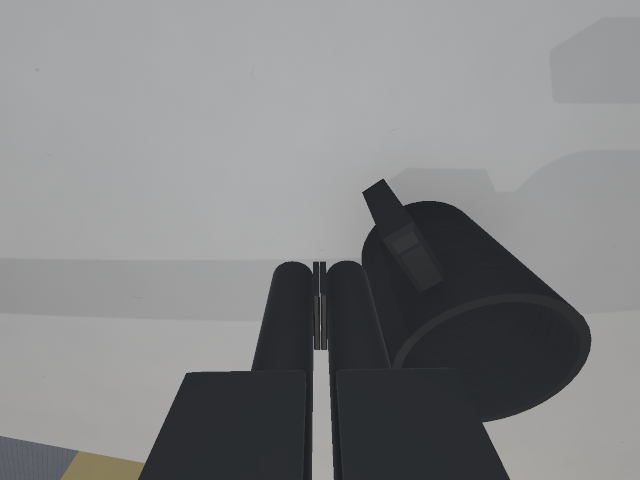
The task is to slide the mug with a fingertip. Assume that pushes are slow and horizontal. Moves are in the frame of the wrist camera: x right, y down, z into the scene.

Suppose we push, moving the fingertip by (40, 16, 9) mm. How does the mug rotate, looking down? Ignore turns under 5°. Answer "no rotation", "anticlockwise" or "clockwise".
no rotation

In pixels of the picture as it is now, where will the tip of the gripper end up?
(425, 326)

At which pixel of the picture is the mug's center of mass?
(434, 282)

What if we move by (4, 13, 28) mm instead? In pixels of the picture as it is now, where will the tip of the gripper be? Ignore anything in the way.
(328, 307)

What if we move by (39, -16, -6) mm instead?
(437, 243)

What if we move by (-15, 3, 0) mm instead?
(277, 296)

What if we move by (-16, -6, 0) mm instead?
(275, 272)

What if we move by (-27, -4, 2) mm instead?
(245, 275)

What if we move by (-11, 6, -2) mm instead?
(287, 307)

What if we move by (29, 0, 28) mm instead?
(383, 277)
